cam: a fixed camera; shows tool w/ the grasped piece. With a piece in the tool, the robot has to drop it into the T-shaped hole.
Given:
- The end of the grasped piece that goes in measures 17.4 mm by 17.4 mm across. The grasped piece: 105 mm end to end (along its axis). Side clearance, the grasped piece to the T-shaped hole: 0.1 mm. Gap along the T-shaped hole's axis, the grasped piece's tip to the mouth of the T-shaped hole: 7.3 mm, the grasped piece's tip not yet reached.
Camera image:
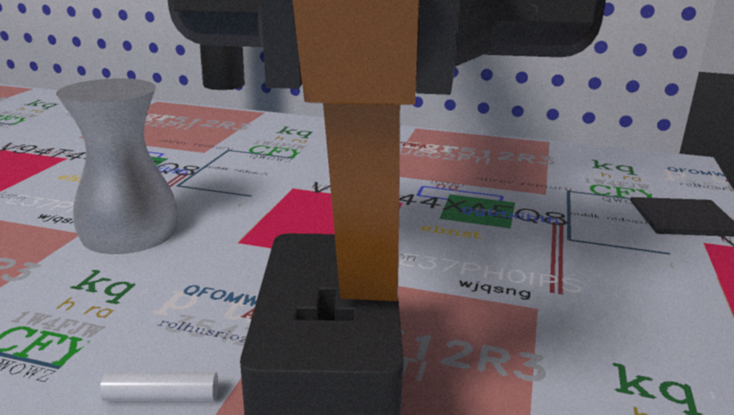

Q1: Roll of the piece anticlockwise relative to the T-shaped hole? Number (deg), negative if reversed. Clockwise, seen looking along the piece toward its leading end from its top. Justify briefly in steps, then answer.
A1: Across its leading end, its midline runs from [343, 276] to [398, 278]
Matched to the T-shaped hole, that would run from [343, 278] to [398, 277]
So it's rolled about 4° clockwise
Answer: -4
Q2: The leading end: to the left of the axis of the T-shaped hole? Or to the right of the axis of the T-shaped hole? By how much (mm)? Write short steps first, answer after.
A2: Leading end at [371, 277], T-shaped hole at [326, 303]
Gap along the axis ≈ 7.3 mm
Pushed straight in, it lands at [370, 297]
Its miss has a component of 44.1 px to the right
Scale that way ≈ 3.18 px/mm
Offset = 44.1 / 3.18 = 13.9 mm
Answer: 13.9 mm right
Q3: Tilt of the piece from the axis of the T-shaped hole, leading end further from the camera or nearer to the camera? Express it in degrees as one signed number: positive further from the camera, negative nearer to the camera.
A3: 19
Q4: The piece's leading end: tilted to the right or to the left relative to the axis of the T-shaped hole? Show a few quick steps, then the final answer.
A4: Leading end at [371, 277]
50 mm back along its center line: [366, 152]
If it were straight, that would be at [374, 123]
The difference has a component of 9.6 px to the left
At about 3.72 px/mm, that's 9.6 / 3.72 = 2.6 mm
Its top leans asin(2.6 / 50) = 3° that way, so its leading end points to the right
Answer: Right
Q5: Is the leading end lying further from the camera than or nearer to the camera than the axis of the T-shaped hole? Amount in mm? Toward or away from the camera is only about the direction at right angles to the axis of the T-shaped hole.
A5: 3.3 mm further
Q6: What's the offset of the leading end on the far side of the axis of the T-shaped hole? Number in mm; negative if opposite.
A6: 3.3
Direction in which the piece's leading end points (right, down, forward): [0.03, 0.72, 0.69]
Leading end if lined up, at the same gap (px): [326, 283]
